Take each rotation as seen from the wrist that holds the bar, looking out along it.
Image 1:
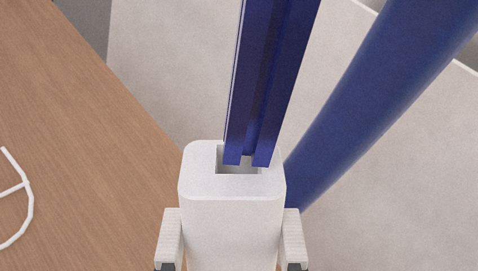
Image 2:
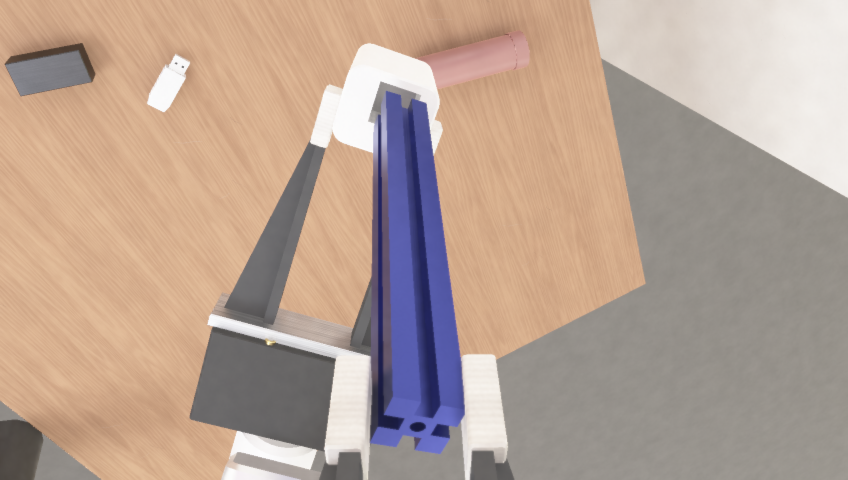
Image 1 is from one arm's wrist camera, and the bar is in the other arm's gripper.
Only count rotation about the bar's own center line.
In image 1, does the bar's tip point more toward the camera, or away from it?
Away
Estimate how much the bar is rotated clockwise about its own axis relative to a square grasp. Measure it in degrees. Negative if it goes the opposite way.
+19
